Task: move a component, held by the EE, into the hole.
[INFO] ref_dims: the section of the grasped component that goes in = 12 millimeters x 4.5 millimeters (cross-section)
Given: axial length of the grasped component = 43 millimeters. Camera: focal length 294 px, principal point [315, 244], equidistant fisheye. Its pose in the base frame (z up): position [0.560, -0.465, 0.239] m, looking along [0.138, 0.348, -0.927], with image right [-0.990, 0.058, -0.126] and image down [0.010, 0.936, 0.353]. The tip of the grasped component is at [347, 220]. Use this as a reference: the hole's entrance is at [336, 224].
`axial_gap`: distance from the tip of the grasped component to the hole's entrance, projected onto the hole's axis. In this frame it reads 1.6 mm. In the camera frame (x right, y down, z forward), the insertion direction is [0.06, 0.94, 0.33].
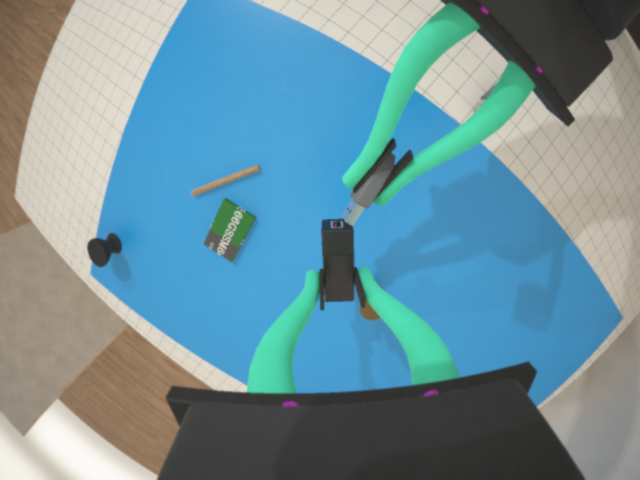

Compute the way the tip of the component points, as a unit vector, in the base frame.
[0.54, 0.84, 0.08]
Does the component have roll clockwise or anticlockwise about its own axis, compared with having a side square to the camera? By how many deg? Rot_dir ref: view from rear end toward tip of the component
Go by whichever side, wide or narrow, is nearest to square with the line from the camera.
Anticlockwise, 20 degrees
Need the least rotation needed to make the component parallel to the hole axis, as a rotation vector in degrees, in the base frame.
[-4, -1, 33]
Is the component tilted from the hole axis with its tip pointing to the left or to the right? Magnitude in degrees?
Left, 33 degrees
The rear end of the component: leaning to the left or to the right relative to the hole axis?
Right
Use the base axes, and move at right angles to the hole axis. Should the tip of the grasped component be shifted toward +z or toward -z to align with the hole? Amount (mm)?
+z, 0.5 mm
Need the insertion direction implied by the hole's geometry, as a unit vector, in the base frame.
[0.00, 1.00, 0.02]
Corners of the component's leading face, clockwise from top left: [341, 215], [348, 219], [352, 226], [345, 222]
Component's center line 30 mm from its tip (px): [376, 173]
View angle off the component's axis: 80 degrees
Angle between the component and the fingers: 27 degrees
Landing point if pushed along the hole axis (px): [347, 223]
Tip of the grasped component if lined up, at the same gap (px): [336, 221]
